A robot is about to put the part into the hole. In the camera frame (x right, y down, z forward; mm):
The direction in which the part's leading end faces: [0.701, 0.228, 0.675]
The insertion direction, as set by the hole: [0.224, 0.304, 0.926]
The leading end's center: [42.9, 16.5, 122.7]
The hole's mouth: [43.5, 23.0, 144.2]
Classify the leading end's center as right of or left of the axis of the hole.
Right
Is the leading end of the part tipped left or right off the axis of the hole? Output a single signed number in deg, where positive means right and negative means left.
32
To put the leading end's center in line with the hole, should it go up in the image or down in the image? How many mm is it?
Up, 0.4 mm
